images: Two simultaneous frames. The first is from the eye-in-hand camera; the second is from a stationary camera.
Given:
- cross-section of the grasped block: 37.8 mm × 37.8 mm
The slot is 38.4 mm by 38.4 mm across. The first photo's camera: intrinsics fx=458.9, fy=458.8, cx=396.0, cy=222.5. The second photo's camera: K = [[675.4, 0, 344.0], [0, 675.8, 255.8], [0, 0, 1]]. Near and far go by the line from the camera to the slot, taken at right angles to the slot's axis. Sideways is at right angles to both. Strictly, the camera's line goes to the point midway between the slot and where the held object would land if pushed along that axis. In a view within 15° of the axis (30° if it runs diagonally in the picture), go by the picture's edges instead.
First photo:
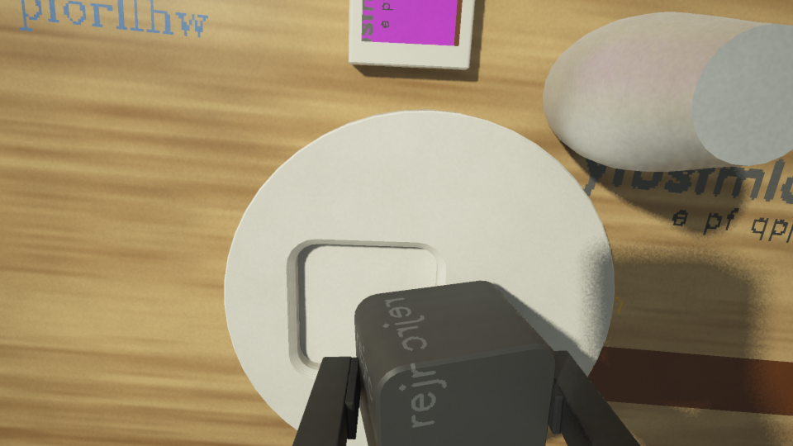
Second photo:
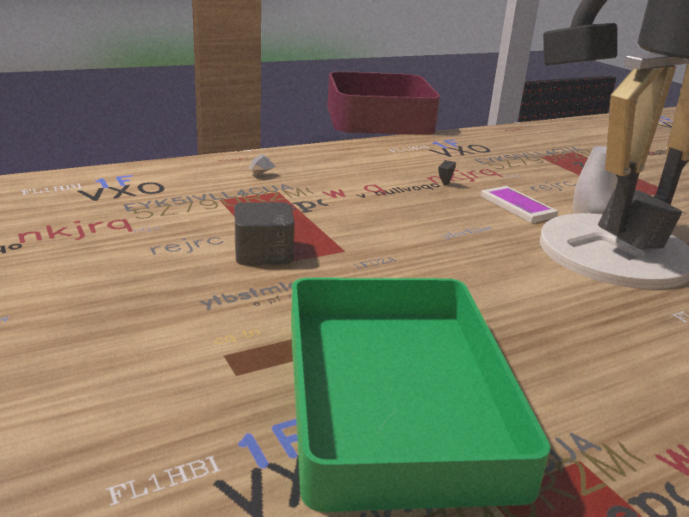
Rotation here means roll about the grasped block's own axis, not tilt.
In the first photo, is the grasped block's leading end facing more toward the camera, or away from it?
Away

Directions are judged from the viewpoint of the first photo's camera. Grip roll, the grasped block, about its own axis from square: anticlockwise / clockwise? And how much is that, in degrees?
1 degree clockwise
